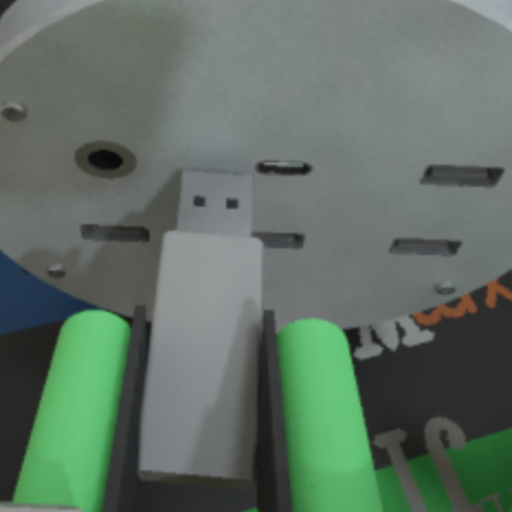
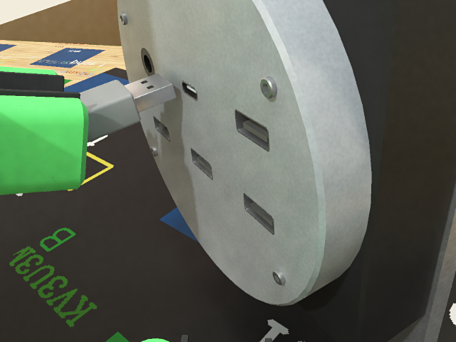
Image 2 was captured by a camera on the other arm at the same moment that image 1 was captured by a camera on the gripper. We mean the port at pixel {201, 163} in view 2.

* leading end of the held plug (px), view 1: (217, 178)
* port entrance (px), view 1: (270, 239)
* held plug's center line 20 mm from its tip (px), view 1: (209, 295)
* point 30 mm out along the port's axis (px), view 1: (277, 405)
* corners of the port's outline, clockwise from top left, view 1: (238, 231), (304, 234), (300, 248), (236, 245)
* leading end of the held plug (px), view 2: (167, 84)
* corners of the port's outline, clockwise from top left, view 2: (190, 148), (210, 164), (212, 179), (193, 162)
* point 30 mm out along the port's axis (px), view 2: (107, 201)
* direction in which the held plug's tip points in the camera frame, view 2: [0.86, -0.41, 0.31]
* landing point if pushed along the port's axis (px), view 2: (173, 83)
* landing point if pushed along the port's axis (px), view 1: (218, 168)
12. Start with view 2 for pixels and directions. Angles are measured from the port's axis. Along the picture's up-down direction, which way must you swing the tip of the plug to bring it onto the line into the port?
Downward
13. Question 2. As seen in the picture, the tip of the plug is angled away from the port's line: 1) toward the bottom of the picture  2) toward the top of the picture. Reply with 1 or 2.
2
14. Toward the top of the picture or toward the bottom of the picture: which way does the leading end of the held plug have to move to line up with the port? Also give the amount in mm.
down, 25 mm
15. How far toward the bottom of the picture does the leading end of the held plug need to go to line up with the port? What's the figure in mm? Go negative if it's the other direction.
25
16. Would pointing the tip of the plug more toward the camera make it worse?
Yes
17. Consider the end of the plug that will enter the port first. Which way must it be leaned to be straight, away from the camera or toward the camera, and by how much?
Away from the camera, 4.5°
